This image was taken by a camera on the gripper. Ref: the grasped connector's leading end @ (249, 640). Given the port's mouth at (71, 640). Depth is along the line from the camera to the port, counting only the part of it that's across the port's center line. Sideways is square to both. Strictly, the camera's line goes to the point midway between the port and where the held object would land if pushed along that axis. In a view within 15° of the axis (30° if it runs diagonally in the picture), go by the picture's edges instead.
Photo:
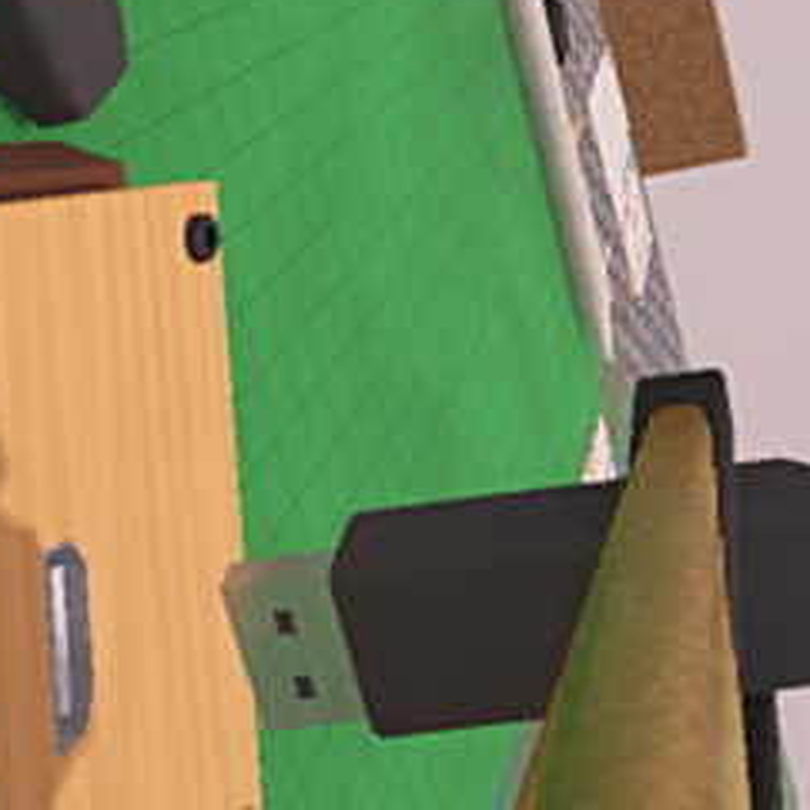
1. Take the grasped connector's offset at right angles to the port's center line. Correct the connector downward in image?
No
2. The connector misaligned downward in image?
Yes
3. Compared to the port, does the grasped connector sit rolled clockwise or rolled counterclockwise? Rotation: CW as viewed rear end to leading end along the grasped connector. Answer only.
counterclockwise
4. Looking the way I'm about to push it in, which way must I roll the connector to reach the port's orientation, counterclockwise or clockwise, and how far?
Clockwise, 23°.
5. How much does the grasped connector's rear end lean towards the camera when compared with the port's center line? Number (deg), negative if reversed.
-2
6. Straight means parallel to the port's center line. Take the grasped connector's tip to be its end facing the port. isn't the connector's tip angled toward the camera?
yes
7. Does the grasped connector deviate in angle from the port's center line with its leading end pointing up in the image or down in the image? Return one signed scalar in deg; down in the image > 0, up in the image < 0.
3
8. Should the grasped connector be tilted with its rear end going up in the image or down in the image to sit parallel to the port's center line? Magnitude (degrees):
down, 3 degrees
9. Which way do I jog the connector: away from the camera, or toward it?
toward
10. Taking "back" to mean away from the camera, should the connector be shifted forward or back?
forward
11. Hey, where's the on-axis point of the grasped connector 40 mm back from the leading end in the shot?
(758, 576)
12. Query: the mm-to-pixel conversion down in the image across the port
14.0
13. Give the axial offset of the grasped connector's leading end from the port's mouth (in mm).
14.3 mm
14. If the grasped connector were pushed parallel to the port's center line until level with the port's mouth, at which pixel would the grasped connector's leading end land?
(74, 652)
